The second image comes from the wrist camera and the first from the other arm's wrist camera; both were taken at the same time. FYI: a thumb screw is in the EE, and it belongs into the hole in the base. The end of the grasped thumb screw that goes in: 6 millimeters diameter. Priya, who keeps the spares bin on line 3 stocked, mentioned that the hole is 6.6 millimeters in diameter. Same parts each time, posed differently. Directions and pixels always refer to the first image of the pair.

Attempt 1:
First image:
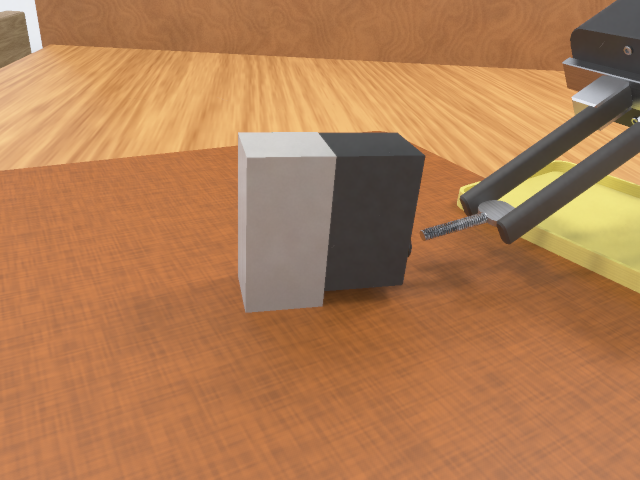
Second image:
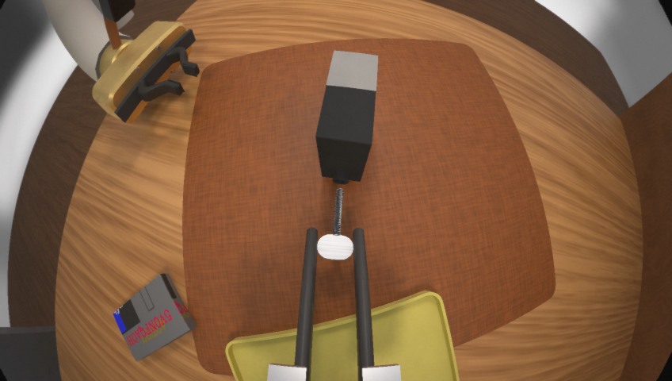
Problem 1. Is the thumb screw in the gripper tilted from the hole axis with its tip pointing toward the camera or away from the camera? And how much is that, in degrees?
Away, 3 degrees
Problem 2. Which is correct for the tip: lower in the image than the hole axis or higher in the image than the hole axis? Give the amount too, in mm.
Higher, 4.2 mm
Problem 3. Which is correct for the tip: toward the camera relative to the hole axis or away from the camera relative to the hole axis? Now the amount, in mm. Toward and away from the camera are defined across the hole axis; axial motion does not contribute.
Toward, 1.6 mm

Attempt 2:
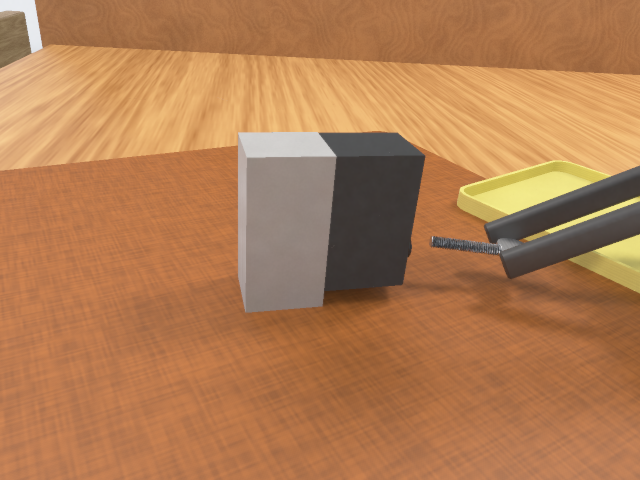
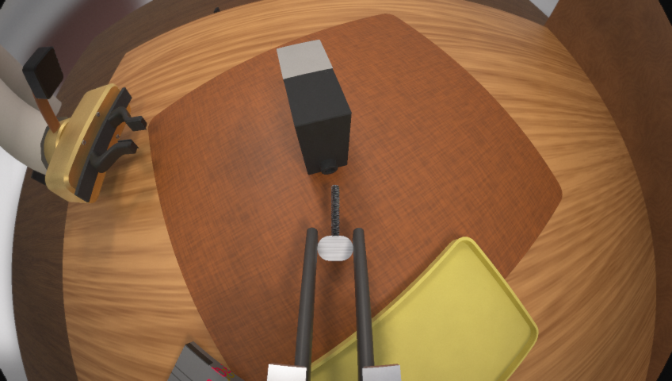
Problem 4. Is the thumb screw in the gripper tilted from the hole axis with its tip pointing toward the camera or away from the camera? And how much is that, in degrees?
Away, 12 degrees
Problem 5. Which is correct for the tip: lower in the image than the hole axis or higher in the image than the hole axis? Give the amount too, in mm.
Higher, 1.2 mm
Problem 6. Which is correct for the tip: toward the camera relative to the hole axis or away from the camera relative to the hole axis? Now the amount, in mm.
Toward, 0.1 mm
